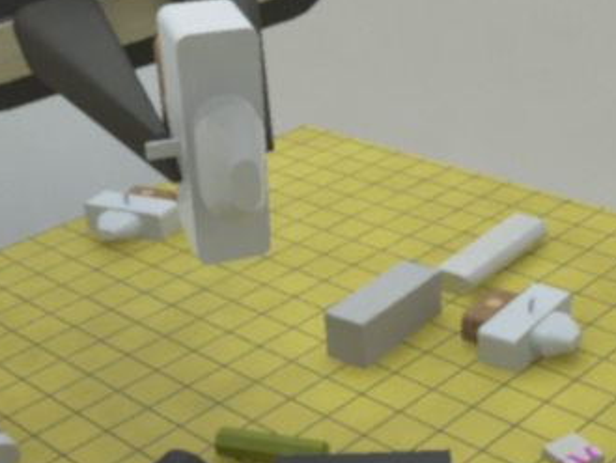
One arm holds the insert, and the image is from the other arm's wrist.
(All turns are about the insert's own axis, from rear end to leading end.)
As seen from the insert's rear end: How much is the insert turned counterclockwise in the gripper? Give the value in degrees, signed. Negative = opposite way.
11

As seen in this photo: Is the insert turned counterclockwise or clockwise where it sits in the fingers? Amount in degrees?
clockwise, 11°

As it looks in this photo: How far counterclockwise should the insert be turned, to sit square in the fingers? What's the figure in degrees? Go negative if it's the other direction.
11
